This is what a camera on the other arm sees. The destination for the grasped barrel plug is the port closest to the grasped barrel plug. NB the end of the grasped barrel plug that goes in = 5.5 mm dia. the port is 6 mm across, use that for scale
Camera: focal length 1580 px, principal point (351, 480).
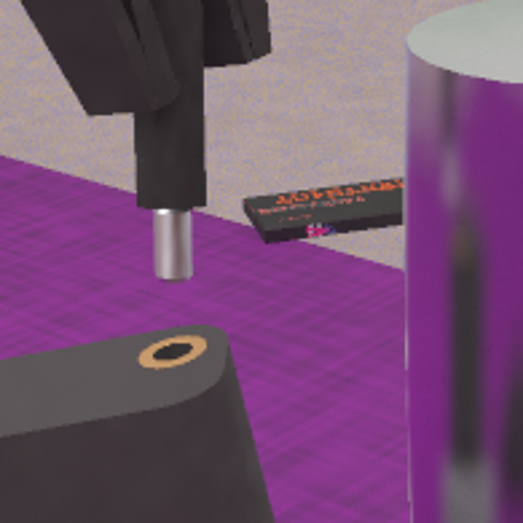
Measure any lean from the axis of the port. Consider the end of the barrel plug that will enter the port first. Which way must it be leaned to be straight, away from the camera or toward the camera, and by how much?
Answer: Away from the camera, 11°

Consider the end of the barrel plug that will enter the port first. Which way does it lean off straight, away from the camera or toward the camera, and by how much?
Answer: Toward the camera, 11°

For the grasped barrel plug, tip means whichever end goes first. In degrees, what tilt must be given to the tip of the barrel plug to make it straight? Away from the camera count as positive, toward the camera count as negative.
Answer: +11°

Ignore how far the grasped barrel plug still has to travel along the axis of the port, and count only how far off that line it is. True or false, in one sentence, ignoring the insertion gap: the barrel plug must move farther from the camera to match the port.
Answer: False, it must not move farther from the camera.

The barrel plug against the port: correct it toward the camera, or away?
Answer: toward the camera

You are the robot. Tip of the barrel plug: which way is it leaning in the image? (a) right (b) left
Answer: b

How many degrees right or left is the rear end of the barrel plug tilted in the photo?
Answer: 13° right.

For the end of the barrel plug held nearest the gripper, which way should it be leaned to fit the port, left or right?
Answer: left

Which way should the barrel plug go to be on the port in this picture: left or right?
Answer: left
